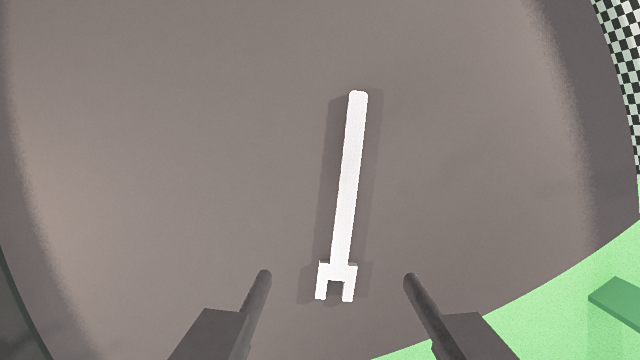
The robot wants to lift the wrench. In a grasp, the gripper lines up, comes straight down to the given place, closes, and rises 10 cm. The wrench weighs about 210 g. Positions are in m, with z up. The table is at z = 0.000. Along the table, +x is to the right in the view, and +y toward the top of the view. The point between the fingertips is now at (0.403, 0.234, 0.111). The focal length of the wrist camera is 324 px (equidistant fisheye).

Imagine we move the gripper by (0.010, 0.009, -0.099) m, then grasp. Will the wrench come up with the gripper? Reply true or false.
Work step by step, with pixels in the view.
Open fingertips: (302, 221) and (387, 223)
Their height above the table: 0.013 m
Way in: clear.
Between the pads: nothing. They close 0.004 m short of it.
Answer: false

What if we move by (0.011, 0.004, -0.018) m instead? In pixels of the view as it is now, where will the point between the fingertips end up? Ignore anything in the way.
(355, 262)

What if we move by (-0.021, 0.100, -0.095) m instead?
(306, 107)
